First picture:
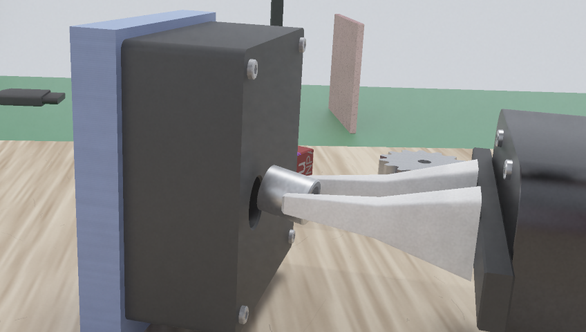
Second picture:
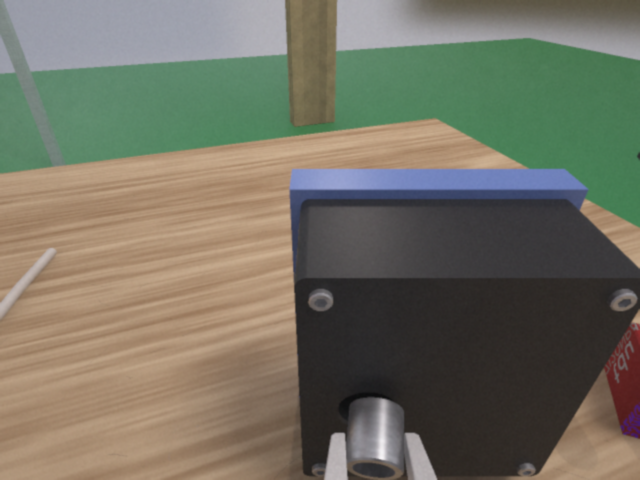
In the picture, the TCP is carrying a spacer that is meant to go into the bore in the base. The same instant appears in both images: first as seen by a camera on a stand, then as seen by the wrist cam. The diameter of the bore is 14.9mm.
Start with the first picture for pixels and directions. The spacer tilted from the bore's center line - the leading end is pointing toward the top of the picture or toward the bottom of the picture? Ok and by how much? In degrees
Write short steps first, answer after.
Leading end at (267, 187)
10 mm back along its center line: (298, 198)
If it were straight, that would be at (301, 191)
The difference has a component of 7.2 px toward the bottom of the picture
At about 3.49 px/mm, that's 7.2 / 3.49 = 2.1 mm
Its rear end leans asin(2.1 / 10) = 12° that way, so its leading end points toward the top of the picture
Final answer: up, 12°

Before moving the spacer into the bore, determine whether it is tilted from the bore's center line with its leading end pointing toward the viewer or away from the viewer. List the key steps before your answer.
Leading end at (267, 187)
10 mm back along its center line: (298, 198)
If it were straight, that would be at (301, 191)
The difference has a component of 0.5 px toward the viewer
At about 0.63 px/mm, that's 0.5 / 0.63 = 0.8 mm
Its rear end leans asin(0.8 / 10) = 5° that way, so its leading end points away from the viewer
Final answer: away

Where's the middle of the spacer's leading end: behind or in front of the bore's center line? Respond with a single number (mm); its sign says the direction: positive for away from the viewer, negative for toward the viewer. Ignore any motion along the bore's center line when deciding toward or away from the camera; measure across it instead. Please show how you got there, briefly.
The first picture: leading end at (267, 187), bore at (256, 202)
The second picture: leading end at (376, 410), bore at (366, 410)
Let g be the gap along the axis, d the offset away from the first picture's camera, and s the offset downward in the first picture
s ≈ -4.7 mm
In the first picture it looks 2.6 mm out along the axis: 0.97 g + 0.24 d = 2.6
In the second picture it looks 2.6 mm across the axis (right is positive): 0.9 d - 0.44 s = 2.6
Solving: g = 2.5 mm, d = 0.6 mm
Final answer: 0.6

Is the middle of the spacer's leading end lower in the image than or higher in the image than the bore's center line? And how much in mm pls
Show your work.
Leading end at (267, 187), bore at (256, 202)
Gap along the axis ≈ 2.5 mm
Pushed straight in, it lands at (258, 186)
Its miss has a component of 16.3 px toward the top of the picture
Scale that way ≈ 3.45 px/mm
Offset = 16.3 / 3.45 = 4.7 mm
Final answer: higher, 4.7 mm
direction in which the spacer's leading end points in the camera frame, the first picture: [-0.91, -0.30, 0.28]
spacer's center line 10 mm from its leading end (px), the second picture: (374, 451)
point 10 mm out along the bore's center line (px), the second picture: (370, 448)
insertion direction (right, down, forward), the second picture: [0.00, -0.57, 0.82]
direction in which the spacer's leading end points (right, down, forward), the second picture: [0.14, -0.69, 0.71]
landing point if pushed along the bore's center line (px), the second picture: (375, 401)

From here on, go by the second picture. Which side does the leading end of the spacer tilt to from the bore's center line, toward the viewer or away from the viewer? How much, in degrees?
toward, 9°
